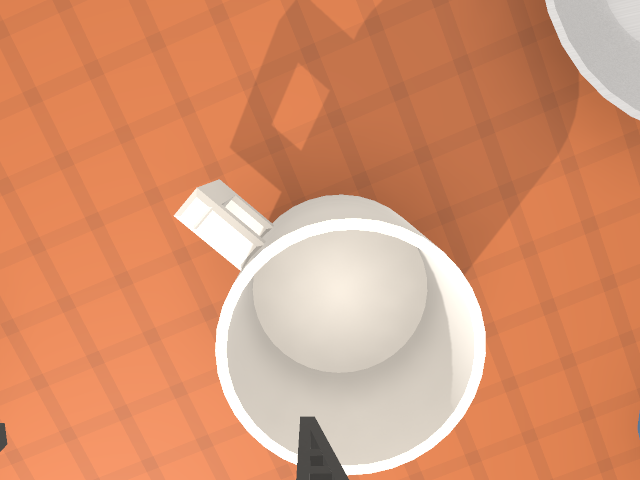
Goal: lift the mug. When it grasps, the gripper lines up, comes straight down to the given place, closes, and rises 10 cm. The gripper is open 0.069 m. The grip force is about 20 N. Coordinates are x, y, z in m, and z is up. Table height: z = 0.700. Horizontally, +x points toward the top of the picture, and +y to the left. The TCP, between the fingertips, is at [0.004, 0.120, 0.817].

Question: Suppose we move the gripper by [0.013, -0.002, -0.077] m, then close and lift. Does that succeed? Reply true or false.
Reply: true
